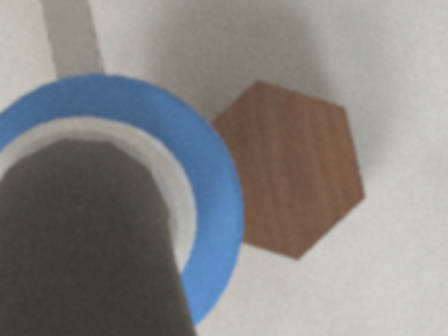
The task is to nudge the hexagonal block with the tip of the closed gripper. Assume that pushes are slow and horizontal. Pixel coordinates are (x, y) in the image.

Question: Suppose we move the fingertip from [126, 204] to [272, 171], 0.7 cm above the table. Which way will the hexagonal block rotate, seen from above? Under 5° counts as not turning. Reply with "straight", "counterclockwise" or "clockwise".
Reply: straight

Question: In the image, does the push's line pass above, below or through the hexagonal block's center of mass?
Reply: Through it

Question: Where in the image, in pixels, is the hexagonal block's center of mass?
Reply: [276, 169]
